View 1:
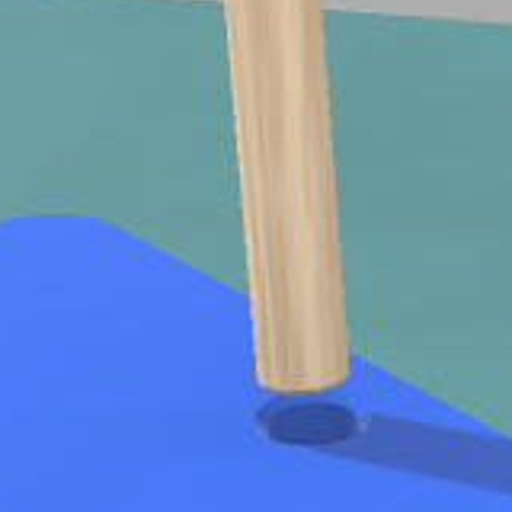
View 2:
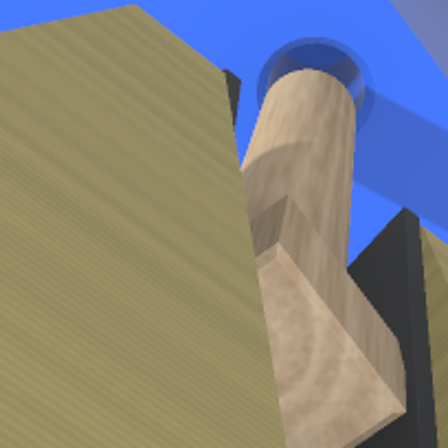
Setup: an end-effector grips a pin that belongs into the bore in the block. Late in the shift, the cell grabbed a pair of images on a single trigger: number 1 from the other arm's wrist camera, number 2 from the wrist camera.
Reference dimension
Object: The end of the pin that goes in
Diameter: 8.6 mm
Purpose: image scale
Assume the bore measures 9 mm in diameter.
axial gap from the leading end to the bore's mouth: 4 mm
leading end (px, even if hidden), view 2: [308, 115]
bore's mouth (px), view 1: [312, 416]

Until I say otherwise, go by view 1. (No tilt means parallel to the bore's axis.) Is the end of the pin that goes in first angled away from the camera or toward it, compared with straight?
toward

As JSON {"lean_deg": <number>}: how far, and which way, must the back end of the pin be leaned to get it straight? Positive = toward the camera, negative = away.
{"lean_deg": 11}

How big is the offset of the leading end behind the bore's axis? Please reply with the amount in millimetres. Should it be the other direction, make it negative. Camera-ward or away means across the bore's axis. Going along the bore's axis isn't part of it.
-1

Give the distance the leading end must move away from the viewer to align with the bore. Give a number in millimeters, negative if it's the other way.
1
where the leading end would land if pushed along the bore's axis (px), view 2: [309, 99]
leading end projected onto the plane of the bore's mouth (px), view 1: [306, 420]
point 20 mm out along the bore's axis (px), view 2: [312, 180]
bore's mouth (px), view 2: [315, 93]
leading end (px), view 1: [304, 383]
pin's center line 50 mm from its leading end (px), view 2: [282, 252]
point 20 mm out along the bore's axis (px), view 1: [300, 222]
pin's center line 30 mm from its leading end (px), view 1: [277, 62]
